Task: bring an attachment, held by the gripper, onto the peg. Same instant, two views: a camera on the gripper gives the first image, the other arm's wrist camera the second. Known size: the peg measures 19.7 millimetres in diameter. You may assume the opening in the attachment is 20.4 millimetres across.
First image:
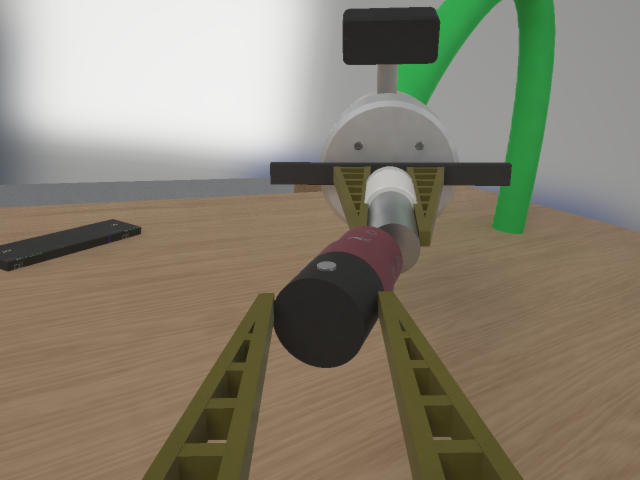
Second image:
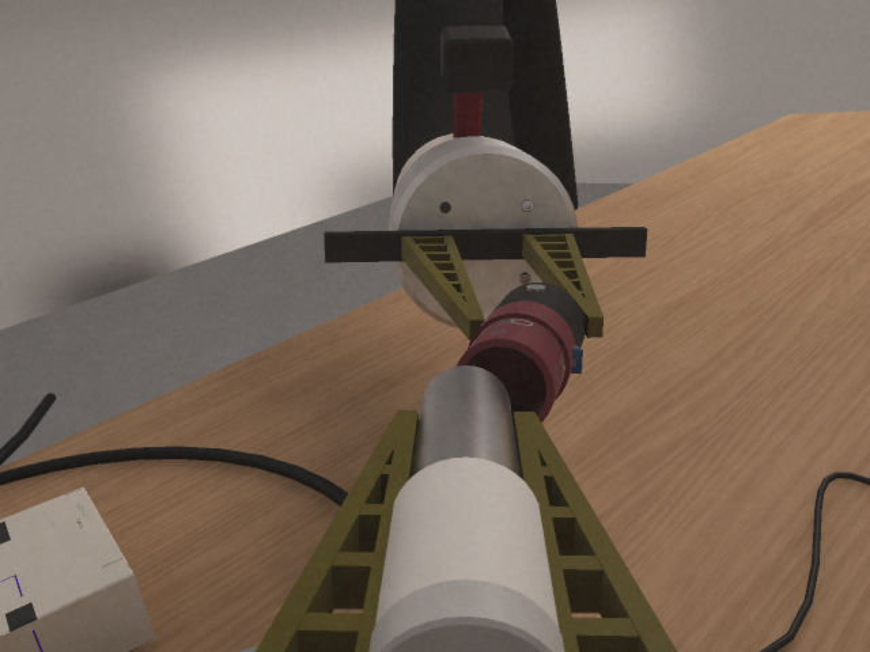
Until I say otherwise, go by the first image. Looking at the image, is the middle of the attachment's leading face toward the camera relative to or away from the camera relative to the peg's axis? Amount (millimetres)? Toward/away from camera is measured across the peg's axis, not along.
Toward, 0.4 mm
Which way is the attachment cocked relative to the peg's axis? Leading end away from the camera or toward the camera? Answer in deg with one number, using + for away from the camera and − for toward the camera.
0
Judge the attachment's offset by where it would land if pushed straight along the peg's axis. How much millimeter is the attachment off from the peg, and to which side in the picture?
8.6 mm to the left
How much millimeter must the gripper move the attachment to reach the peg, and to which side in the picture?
8.6 mm to the right
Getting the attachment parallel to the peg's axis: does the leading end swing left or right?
Left
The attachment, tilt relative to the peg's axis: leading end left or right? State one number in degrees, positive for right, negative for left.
14
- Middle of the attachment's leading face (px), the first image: (368, 258)
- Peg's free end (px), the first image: (392, 249)
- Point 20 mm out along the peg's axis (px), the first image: (394, 269)
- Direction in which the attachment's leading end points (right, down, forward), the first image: [0.34, -0.31, 0.89]
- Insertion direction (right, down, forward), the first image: [0.09, -0.31, 0.94]
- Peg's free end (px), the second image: (465, 407)
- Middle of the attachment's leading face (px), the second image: (502, 388)
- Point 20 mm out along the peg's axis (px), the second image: (465, 375)
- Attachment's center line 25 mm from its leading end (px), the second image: (522, 355)
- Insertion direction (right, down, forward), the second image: [-0.03, 0.29, -0.95]
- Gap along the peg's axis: 11.0 mm
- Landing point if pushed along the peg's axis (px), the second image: (504, 406)
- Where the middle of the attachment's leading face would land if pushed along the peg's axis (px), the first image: (369, 248)
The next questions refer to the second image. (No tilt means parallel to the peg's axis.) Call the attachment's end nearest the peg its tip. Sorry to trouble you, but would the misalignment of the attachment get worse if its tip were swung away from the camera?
No
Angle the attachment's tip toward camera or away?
away
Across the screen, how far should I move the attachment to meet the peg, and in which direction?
8.6 mm to the left
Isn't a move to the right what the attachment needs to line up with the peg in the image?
No
